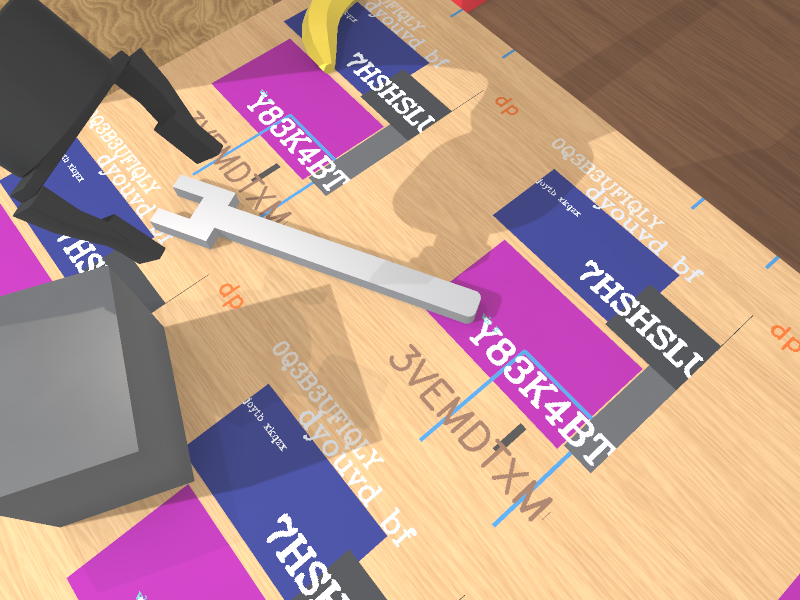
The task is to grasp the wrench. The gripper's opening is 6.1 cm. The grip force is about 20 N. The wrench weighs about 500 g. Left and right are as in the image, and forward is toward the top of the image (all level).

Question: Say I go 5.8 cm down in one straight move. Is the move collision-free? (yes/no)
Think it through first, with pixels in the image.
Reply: Path of the gripper's tip: [182, 203] to [212, 257]
Height above the table: 10.7 cm to 4.9 cm
After 3.9 cm, a finger hits the box at [109, 273].
Answer: no
